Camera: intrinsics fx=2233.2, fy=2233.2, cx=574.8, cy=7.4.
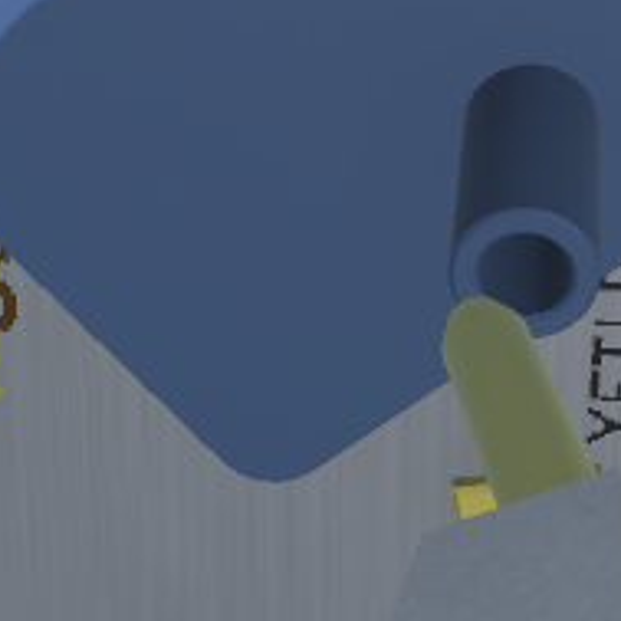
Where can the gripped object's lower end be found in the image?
(477, 325)
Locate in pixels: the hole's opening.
(524, 277)
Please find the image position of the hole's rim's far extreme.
(521, 317)
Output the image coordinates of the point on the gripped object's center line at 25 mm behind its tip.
(539, 472)
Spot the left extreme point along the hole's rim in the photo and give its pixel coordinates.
(476, 274)
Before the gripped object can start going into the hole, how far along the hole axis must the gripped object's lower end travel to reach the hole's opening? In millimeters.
7.0 mm
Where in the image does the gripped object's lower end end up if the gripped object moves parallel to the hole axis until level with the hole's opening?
(481, 275)
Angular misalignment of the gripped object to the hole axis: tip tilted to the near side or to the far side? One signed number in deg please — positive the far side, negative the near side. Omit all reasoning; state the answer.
11
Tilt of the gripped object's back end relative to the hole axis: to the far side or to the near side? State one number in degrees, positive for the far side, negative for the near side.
-11
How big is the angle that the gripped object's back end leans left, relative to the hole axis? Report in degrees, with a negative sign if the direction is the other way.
-11
